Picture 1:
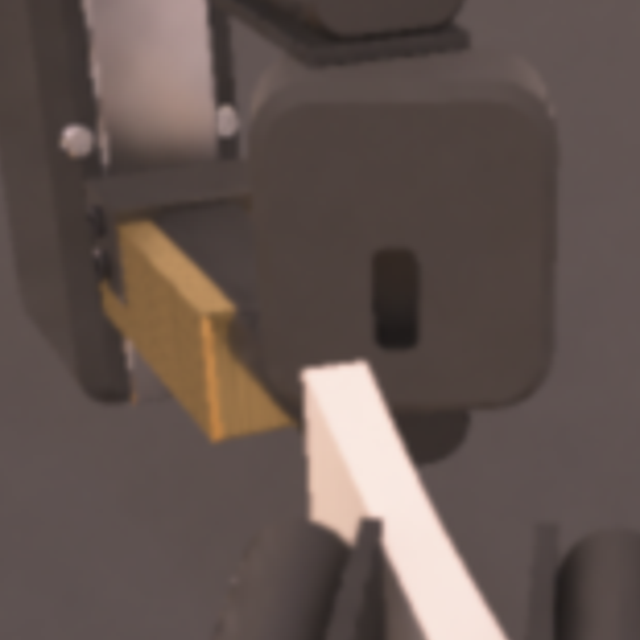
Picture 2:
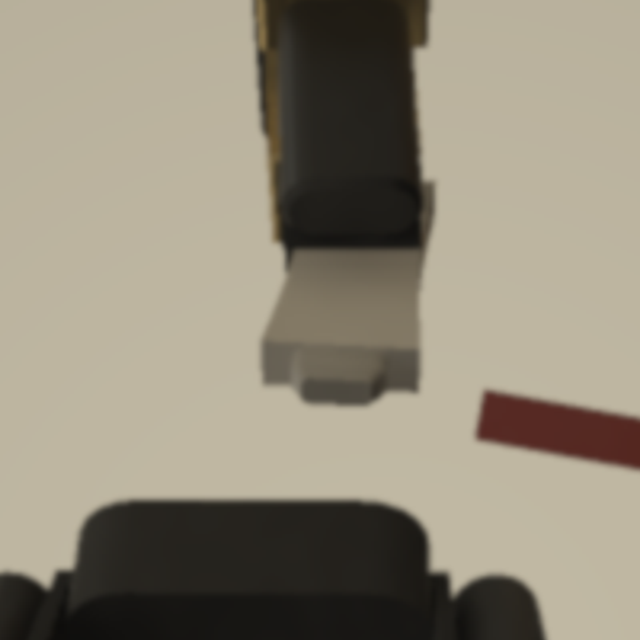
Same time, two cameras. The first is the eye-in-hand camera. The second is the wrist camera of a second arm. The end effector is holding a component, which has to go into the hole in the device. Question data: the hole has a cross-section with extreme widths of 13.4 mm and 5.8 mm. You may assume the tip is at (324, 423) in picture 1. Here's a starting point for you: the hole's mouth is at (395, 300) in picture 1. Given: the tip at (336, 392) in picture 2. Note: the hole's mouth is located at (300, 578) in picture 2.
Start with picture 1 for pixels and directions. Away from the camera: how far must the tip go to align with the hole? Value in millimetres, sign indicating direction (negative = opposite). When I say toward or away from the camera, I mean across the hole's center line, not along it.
-4.8

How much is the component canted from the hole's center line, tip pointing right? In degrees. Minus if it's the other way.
-14

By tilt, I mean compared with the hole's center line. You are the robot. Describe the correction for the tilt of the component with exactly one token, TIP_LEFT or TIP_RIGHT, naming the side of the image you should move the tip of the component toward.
TIP_RIGHT

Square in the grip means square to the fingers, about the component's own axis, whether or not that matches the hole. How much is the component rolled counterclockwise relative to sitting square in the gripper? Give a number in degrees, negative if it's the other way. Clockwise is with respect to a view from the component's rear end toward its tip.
-1

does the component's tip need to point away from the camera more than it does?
yes

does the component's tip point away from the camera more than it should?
no

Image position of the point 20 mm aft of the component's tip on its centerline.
(367, 517)

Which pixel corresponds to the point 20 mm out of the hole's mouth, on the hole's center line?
(398, 367)

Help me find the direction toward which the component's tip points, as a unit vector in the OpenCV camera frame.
[-0.32, -0.59, 0.74]

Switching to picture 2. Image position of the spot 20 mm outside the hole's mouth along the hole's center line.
(303, 465)

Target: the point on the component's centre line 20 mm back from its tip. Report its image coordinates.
(348, 323)

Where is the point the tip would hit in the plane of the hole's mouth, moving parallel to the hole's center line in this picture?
(334, 534)

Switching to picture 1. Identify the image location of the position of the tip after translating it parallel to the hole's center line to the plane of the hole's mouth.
(327, 334)
